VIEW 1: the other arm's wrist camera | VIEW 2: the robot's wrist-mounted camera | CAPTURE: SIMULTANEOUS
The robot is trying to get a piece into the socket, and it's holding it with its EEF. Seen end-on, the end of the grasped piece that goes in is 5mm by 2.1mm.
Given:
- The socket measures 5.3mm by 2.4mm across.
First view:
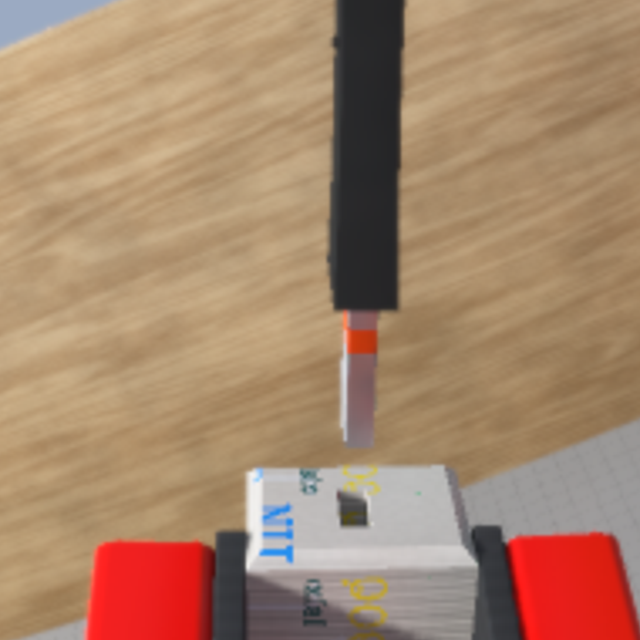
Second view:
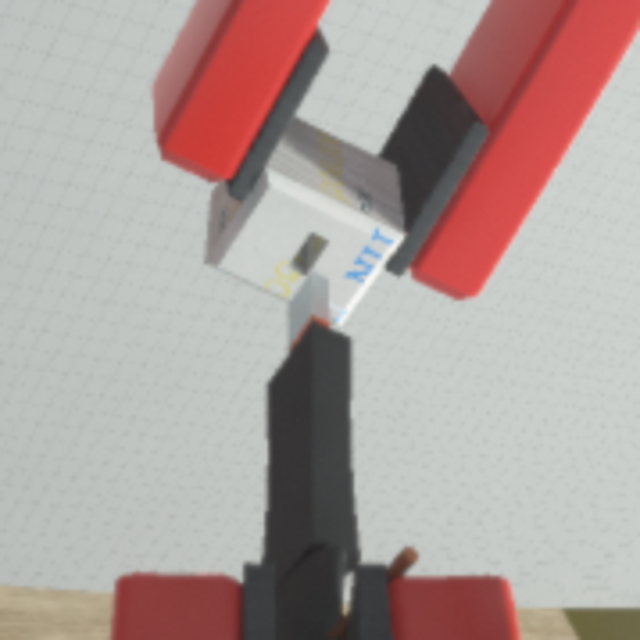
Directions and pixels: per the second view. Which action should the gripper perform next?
It's lined up and straight, so guide it straight in.
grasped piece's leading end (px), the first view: (356,432)
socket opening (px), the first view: (354,508)
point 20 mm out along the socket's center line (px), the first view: (360,273)
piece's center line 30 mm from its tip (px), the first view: (367,43)
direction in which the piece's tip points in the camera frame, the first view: [0.00, 0.95, 0.31]
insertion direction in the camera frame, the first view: [0.01, 0.95, 0.32]
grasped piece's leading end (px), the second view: (308,290)
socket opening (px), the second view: (308,254)
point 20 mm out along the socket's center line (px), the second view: (310,368)
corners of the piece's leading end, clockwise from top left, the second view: (311,269), (329,277), (305,311), (287,303)
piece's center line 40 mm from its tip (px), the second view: (308,566)
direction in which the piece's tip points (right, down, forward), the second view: [0.07, -0.52, 0.85]
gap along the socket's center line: 6.9 mm
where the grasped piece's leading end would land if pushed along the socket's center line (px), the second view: (308,254)
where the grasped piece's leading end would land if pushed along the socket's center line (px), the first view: (354,508)
